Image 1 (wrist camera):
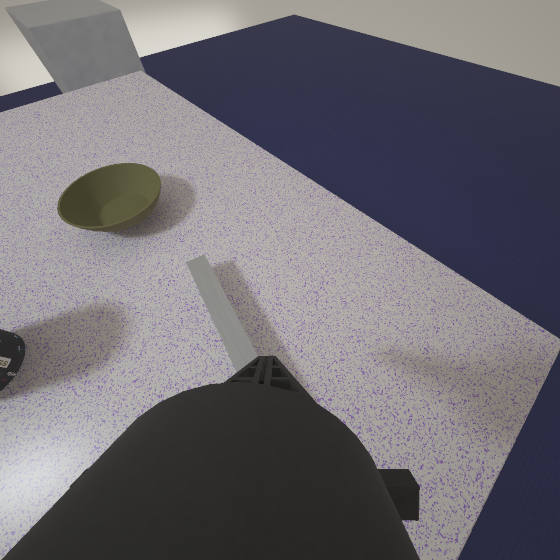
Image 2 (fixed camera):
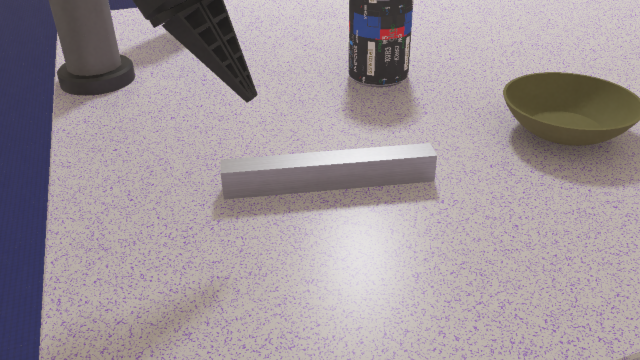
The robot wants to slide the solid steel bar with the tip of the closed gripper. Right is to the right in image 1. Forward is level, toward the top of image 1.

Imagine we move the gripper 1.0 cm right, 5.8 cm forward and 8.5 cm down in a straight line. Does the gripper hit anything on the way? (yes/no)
no
